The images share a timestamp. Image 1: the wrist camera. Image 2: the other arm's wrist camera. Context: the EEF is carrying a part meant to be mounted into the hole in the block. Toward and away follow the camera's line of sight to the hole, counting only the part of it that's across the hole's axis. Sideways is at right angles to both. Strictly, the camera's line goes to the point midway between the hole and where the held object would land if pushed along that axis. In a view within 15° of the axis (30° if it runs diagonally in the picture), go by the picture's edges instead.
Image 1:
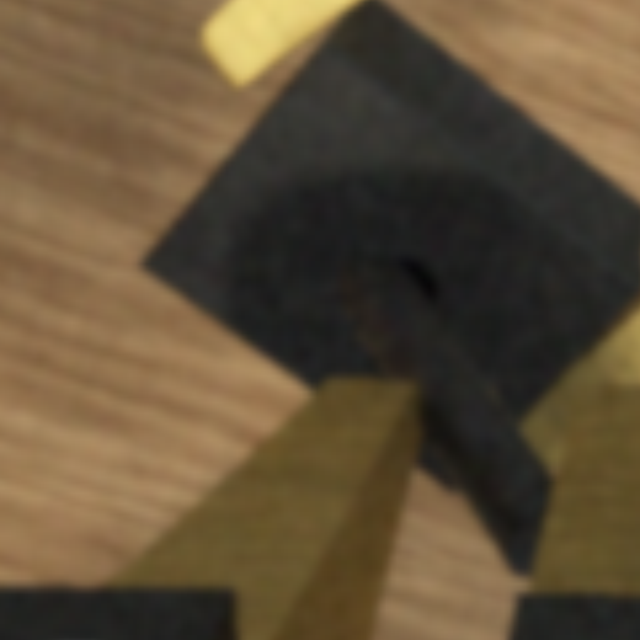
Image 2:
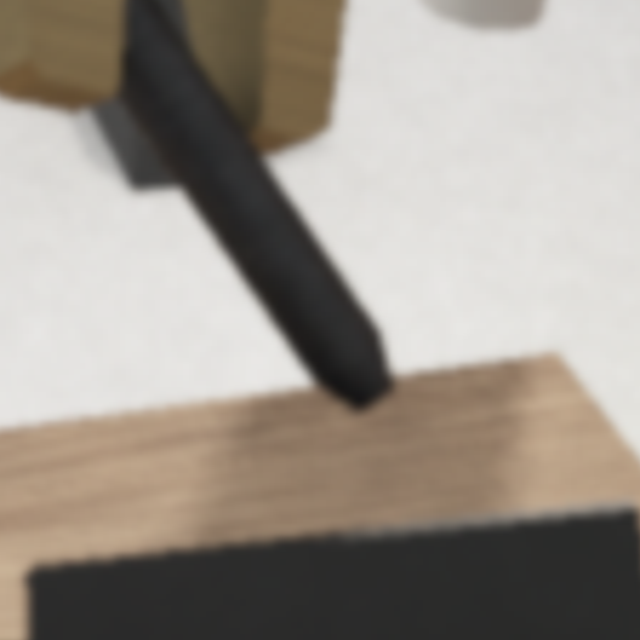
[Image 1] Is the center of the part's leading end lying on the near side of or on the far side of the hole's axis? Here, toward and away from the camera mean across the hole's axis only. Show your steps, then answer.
Image 1: tip at [360, 267], hole at [404, 289]
Image 2: tip at [376, 400], hole at [302, 552]
Let g be the gap along the axis, d the offset away from image 1's camera, and s the offset to the right in image 1
s ≈ -4.2 mm
In image 1 it looks -0.4 mm out along the axis: 0.47 g + 0.88 d + 0.03 s = -0.4
In image 2 it looks 9.3 mm out along the axis: 1.0 g - 0.07 d + 0.03 s = 9.3
Solving: g = 9.1 mm, d = -5.2 mm
Answer: near side
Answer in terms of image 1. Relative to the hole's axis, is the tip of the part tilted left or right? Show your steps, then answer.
Tip at [360, 267]
30 mm back along its center line: [514, 496]
If it were straight, that would be at [259, 471]
The difference has a component of 247.1 px right
At about 15.18 px/mm, that's 247.1 / 15.18 = 16.3 mm
Its rear end leans asin(16.3 / 30) = 33° that way, so its tip points left
Answer: left
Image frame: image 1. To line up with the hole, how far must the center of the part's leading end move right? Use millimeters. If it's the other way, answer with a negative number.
4.2
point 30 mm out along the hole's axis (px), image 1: [324, 479]
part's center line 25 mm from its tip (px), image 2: [158, 81]
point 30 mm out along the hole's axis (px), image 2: [266, 121]
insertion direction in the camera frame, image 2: [0.12, 0.96, -0.24]
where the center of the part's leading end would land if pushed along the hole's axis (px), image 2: [389, 538]
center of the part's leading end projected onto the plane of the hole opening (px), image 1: [382, 223]
